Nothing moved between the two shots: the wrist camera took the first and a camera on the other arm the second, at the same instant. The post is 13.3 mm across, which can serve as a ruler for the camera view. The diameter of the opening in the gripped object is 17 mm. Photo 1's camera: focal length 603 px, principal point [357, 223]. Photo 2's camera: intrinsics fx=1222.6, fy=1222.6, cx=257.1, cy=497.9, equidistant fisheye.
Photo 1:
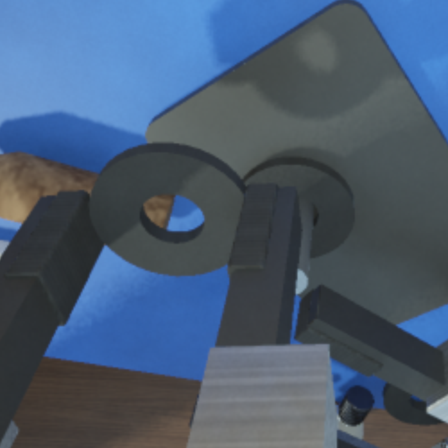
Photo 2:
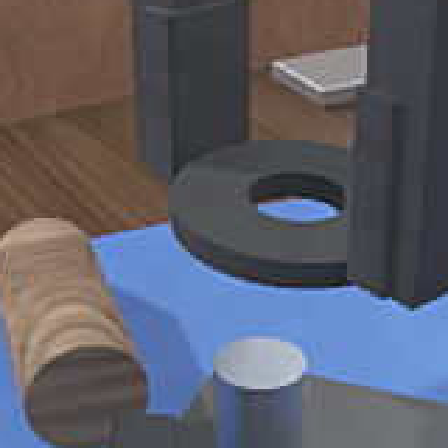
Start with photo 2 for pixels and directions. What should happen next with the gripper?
Swing the gripped object's back end 2° to the left and 3° further from the camera, pivoting on its leading end. Move the gripped object 5 mm to the left and 41 mm nearer to the camera. Then guide it straight on.
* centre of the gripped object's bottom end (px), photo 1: [175, 208]
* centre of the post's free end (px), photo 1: [286, 281]
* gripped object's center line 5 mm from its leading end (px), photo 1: [172, 219]
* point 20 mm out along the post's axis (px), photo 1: [279, 330]
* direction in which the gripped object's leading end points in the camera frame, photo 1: [-0.06, -0.63, 0.77]
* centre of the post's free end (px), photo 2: [260, 362]
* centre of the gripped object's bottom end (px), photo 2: [296, 221]
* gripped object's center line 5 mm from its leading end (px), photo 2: [297, 196]
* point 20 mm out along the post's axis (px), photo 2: [261, 238]
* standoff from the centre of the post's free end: 1 mm
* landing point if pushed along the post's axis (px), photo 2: [295, 229]
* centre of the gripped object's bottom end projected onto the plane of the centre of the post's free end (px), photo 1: [176, 204]
